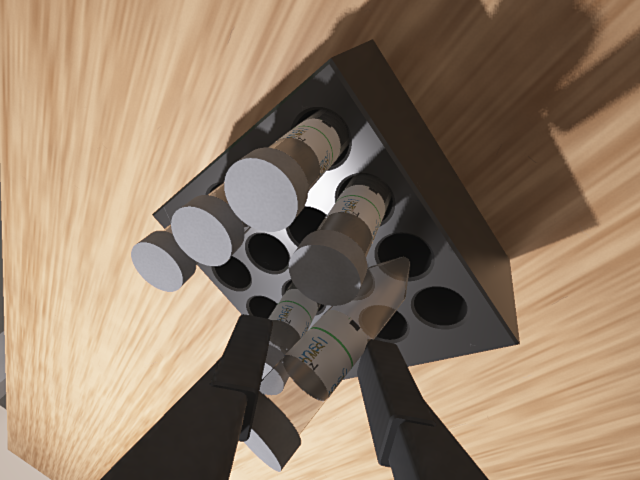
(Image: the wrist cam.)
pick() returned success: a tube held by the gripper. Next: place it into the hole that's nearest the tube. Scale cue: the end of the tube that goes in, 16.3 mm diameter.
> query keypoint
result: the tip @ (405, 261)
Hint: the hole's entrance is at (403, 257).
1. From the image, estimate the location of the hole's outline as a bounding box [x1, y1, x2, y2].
[377, 234, 431, 279]
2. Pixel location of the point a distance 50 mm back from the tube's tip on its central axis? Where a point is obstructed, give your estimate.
(321, 358)
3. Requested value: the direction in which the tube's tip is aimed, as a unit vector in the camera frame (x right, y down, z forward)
[0.62, -0.51, 0.59]
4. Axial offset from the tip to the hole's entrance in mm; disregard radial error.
0.8 mm
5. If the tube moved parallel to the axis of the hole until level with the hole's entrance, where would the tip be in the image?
(405, 260)
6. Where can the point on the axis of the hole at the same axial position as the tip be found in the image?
(403, 259)
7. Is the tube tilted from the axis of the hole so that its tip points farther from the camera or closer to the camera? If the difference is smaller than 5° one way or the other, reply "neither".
closer
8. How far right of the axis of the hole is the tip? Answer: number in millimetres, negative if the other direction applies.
0.8
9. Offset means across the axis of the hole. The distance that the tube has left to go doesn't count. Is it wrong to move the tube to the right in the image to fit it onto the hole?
Yes
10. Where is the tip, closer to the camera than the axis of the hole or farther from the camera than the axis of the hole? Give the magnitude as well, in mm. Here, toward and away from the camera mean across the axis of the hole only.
farther, 0.8 mm
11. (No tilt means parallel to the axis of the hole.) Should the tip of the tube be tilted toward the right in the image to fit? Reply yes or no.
no
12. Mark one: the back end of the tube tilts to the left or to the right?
left
